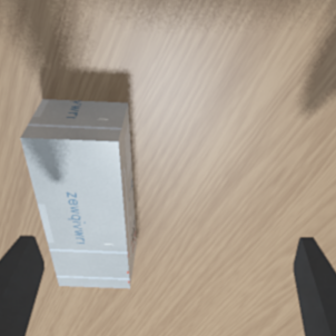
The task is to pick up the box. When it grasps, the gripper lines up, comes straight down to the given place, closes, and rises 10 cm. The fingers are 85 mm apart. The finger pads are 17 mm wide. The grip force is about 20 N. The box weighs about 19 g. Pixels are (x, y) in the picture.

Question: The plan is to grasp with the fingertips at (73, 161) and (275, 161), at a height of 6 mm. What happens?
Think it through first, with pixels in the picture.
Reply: Way in: a finger hits the box at (64, 204).
Answer: A finger hits the box on the way in.
